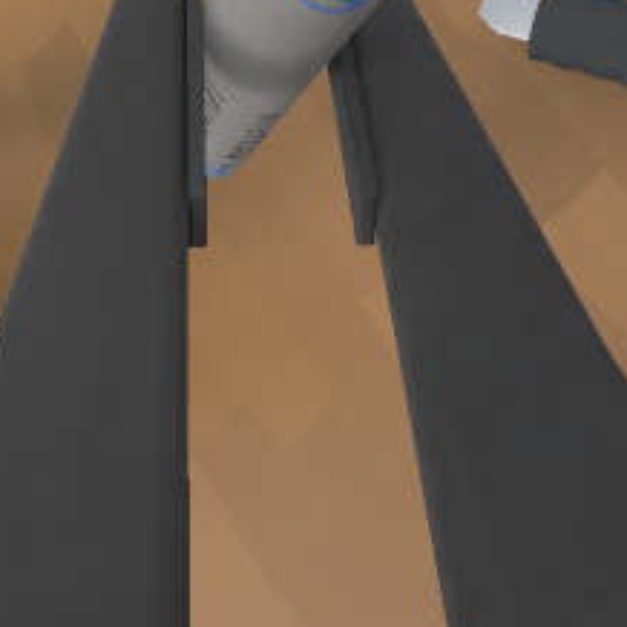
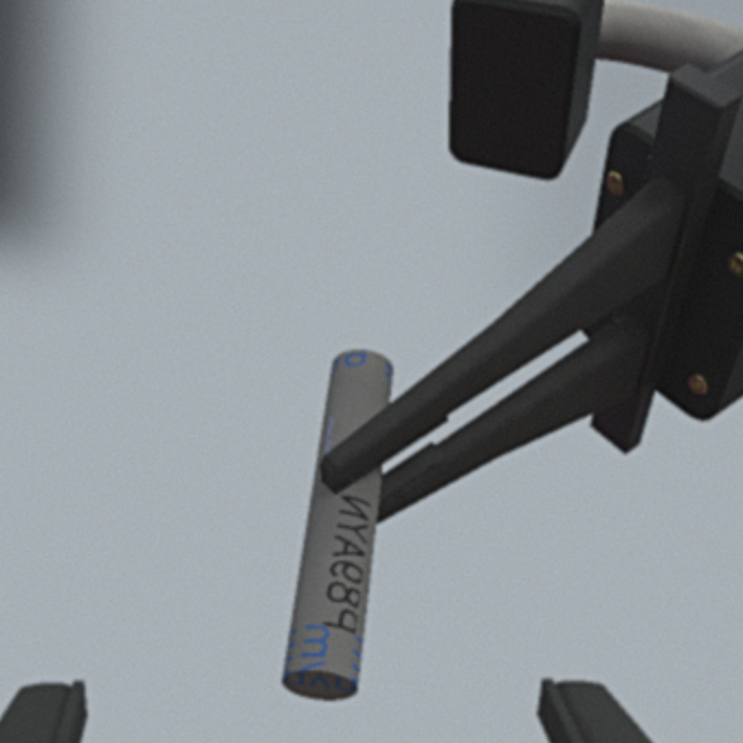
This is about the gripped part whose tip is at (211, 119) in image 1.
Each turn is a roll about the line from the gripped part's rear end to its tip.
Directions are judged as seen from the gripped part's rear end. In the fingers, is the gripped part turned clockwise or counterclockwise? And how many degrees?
Counterclockwise, 5 degrees
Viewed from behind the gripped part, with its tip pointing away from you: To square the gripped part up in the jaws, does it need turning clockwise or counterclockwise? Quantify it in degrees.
Clockwise, 5 degrees
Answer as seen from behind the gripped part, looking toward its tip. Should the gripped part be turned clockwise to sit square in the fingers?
Yes
